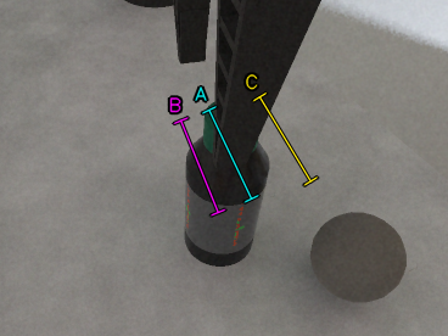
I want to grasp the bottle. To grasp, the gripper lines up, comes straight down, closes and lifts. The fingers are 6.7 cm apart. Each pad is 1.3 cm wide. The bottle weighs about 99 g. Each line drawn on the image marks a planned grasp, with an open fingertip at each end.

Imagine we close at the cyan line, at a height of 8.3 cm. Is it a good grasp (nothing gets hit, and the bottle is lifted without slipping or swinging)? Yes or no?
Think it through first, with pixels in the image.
Open fingertips: [209, 110] and [251, 198]
Way in: clear.
The fingers overlap it by 2.2 cm from their tips.
Width at the pads: 3.1 cm
Once gripped, the pads press on it about 30° from head-on.
Weight: about 99 g
Center of mass: [223, 193], 0.1 cm horizontally from the middle of where it's gripped
The pads can hold that.
Answer: Yes
